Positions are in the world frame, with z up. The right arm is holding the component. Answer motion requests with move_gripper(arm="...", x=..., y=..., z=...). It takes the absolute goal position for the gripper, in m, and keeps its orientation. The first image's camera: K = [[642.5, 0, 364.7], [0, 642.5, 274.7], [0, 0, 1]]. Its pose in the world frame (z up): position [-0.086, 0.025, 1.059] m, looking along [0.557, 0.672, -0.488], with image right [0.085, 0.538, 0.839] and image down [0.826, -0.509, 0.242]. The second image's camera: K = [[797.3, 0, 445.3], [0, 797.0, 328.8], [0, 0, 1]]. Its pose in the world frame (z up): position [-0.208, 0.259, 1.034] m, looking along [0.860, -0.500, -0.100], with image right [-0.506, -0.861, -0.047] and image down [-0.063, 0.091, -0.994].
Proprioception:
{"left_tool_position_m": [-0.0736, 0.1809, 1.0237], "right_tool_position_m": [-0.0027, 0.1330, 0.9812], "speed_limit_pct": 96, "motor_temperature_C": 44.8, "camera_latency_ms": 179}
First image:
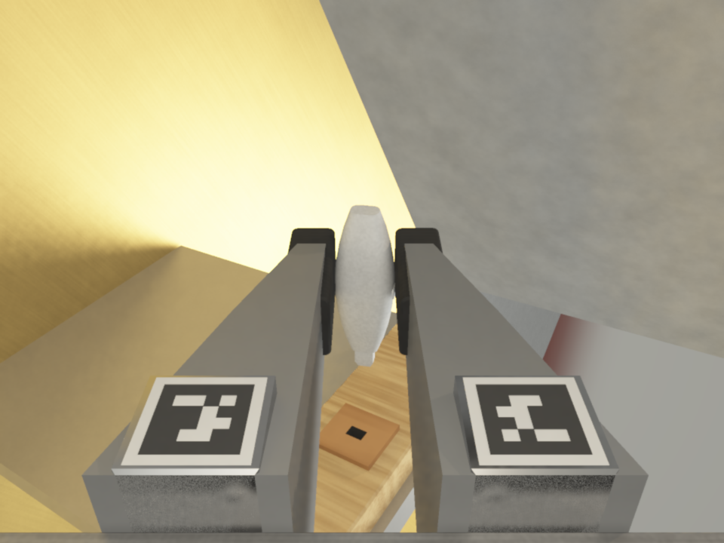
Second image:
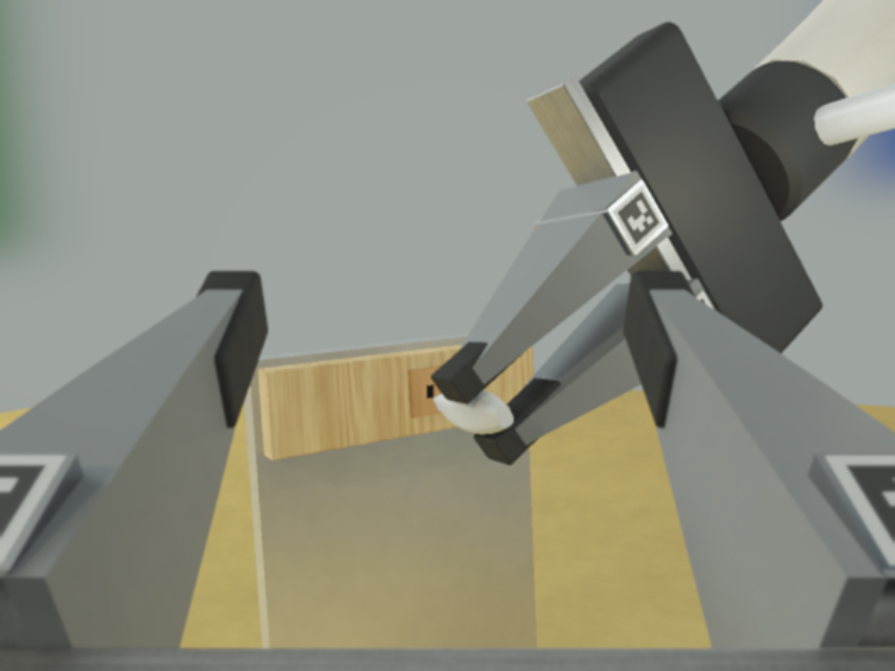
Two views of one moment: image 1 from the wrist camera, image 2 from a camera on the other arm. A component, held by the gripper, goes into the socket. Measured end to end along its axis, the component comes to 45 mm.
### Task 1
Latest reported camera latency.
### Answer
179 ms
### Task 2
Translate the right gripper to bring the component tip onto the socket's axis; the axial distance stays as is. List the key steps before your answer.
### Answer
Now at [-0.0027, 0.1330, 0.9812]
Move by [0.0000, -0.0077, 0.0002]
x: -0.0027 + 0.0000 = -0.0027
y: 0.1330 - 0.0077 = 0.1253
z: 0.9812 + 0.0002 = 0.9814
So: move_gripper(arm="right", x=-0.0027, y=0.1253, z=0.9814)
